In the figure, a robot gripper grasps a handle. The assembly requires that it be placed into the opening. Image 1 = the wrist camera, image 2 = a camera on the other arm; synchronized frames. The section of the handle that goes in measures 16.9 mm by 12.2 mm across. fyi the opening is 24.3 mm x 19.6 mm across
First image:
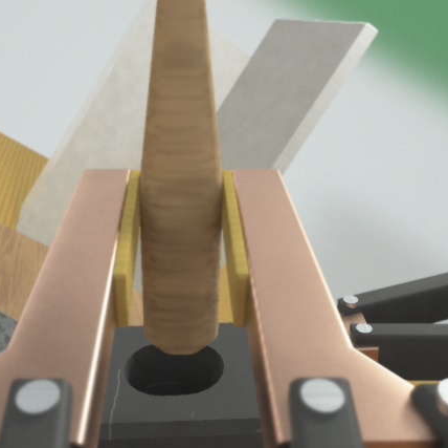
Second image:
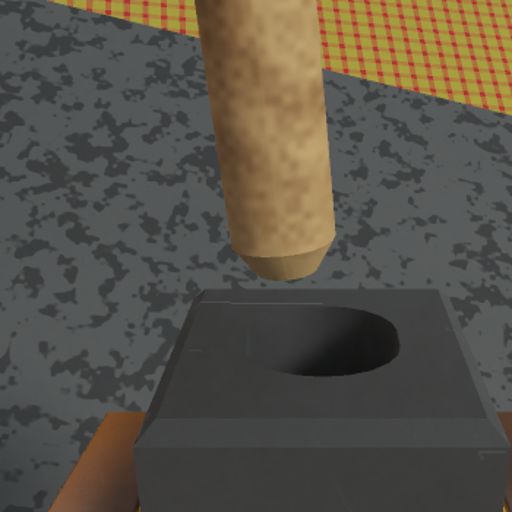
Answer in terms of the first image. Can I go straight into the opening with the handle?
No. Tilt the handle's rear end 2 degrees left and 5 degrees away from the camera, pivoting on its leading end. Shift the handle 4.3 mm away from the camera. Then guide it straight in.
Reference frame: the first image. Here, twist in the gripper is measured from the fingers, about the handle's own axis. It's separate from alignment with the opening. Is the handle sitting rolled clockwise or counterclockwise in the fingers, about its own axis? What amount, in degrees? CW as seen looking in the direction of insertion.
0 degrees
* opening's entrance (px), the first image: (174,366)
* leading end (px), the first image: (180,343)
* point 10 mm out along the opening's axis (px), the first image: (172,332)
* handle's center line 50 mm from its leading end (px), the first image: (181,143)
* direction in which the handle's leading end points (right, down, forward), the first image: [-0.01, 0.89, 0.46]
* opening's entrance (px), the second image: (322,337)
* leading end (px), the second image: (287,265)
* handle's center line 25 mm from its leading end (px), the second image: (261,38)
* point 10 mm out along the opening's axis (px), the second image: (322,262)
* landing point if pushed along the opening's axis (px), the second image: (289,343)
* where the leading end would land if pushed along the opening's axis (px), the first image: (182,378)
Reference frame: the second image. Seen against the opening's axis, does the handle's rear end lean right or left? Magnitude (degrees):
left, 5 degrees
